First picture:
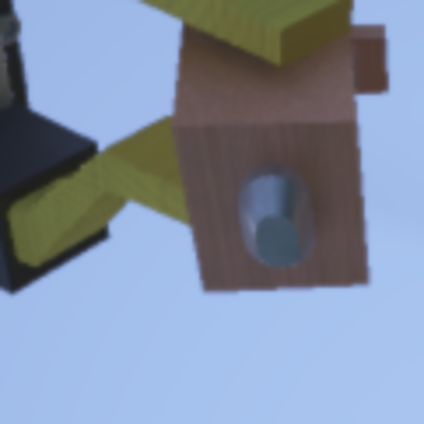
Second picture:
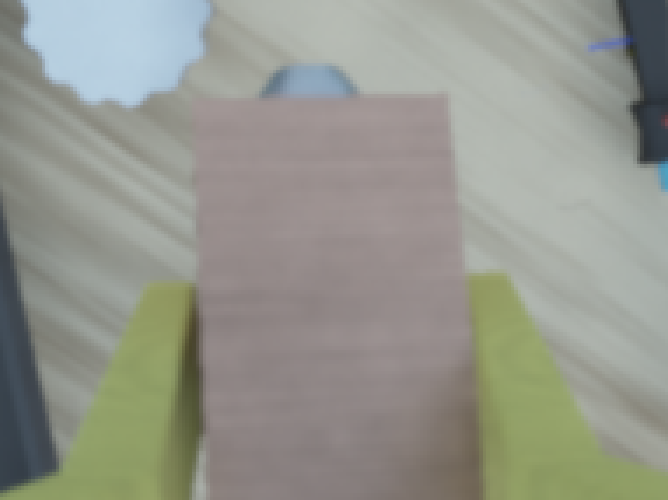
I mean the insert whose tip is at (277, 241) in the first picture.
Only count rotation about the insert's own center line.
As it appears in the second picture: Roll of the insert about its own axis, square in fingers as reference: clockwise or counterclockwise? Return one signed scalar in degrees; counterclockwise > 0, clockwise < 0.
-6

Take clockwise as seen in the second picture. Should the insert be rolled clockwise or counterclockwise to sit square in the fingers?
counterclockwise

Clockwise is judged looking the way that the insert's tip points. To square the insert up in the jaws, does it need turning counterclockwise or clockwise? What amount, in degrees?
counterclockwise, 6°

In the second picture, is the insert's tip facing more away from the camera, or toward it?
away
